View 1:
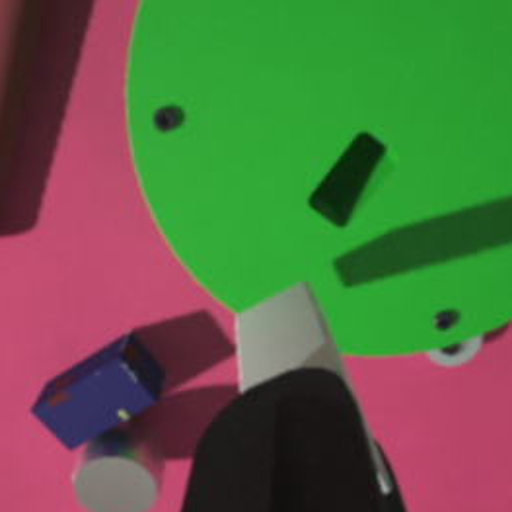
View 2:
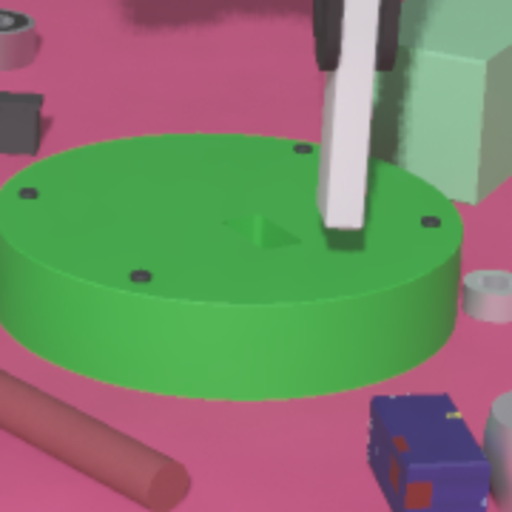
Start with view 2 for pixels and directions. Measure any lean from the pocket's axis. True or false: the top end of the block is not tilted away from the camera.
False

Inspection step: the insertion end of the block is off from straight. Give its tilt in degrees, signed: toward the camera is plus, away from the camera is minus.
3°

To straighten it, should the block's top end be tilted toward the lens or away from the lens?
Toward the lens, 3 degrees.

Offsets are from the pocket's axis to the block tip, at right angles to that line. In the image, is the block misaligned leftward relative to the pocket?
No

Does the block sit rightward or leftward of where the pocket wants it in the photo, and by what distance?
Rightward, 17 mm

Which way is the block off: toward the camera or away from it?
Toward the camera, 23 mm.
